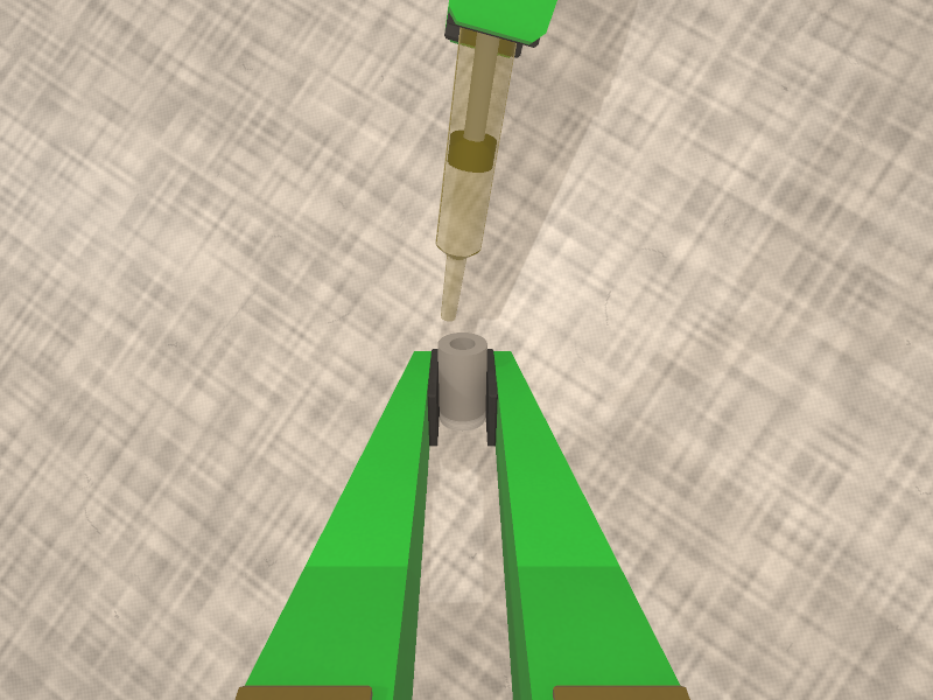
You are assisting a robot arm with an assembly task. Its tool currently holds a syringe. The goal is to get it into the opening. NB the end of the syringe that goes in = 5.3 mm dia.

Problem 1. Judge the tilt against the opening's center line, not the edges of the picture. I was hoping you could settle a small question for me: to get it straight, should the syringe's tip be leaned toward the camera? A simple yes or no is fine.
Yes

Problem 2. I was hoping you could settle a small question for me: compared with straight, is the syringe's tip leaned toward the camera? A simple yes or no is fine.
No

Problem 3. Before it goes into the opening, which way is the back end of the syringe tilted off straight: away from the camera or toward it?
The back end is tilted 10° toward the camera.

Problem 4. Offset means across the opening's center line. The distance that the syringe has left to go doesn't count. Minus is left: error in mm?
-4.0 mm

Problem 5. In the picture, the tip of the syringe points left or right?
left

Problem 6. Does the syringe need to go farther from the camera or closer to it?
Closer to the camera, by 11.5 mm.

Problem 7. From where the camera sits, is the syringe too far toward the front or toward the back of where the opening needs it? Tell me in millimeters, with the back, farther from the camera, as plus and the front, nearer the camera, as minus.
+11.5 mm
